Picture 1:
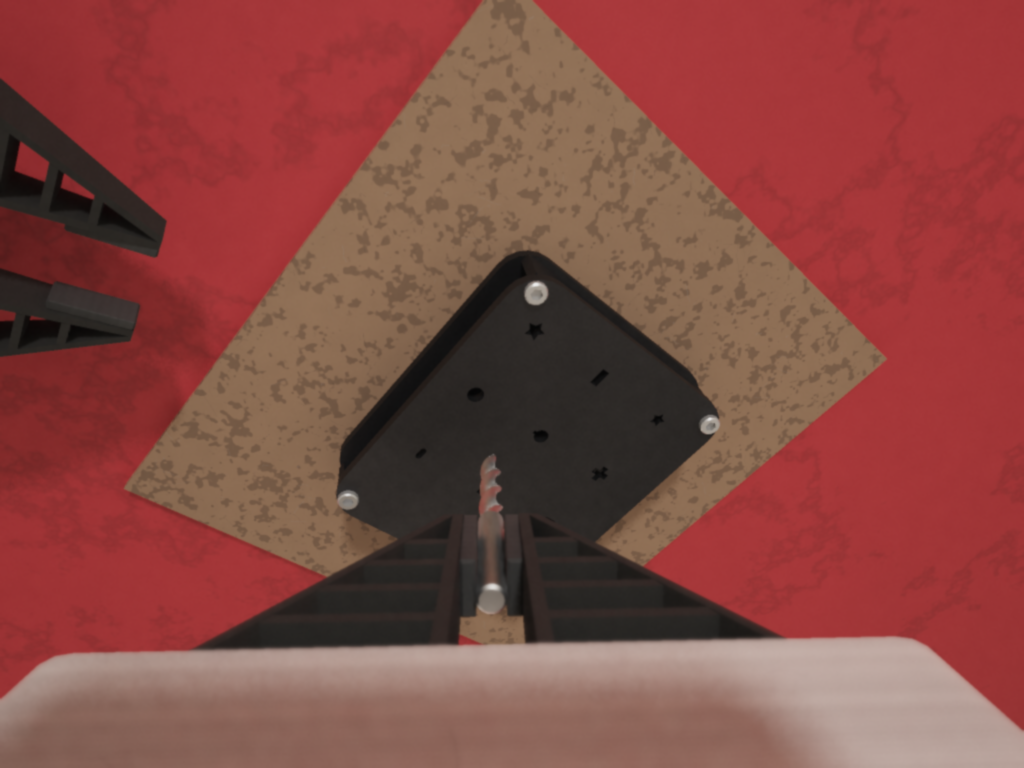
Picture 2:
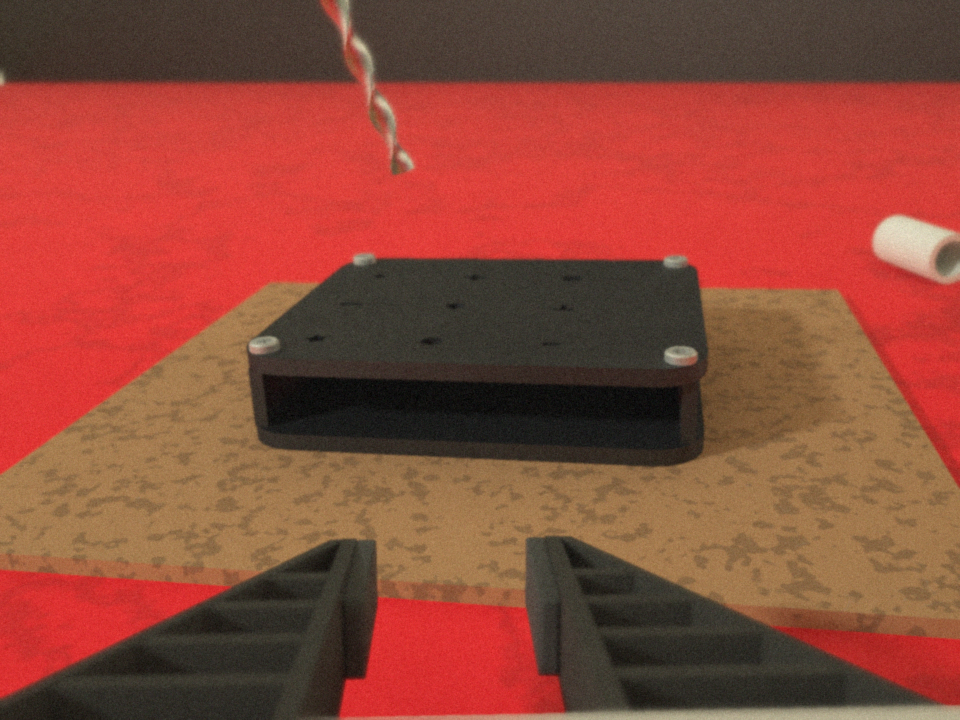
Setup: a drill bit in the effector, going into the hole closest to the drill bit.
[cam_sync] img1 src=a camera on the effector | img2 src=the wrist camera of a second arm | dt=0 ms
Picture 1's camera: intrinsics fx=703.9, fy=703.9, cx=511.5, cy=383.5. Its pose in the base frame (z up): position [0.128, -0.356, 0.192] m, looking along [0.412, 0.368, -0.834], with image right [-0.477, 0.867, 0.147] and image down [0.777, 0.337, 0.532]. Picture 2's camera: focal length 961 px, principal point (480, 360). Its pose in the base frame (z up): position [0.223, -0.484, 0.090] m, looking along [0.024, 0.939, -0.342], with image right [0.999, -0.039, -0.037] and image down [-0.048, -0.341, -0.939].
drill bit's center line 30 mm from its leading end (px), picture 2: (344, 25)
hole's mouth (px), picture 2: (431, 341)
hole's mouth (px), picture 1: (475, 394)
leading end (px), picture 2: (403, 170)

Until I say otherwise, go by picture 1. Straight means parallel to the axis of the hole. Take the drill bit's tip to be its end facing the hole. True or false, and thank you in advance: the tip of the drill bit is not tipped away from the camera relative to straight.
False

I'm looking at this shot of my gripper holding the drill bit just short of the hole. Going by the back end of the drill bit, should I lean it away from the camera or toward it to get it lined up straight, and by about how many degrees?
Away from the camera, 23°
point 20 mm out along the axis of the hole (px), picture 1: (483, 436)

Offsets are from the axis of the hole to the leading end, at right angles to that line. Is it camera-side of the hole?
Yes.
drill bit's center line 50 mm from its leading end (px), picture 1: (491, 548)
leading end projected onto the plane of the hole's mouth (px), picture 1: (474, 382)
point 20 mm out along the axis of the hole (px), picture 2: (426, 249)
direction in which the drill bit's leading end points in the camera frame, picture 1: [-0.03, -0.18, 0.98]

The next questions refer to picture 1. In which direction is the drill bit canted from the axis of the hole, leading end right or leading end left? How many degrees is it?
right, 3°
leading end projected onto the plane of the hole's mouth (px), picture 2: (414, 345)
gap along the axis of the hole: 36.5 mm
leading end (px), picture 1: (490, 463)
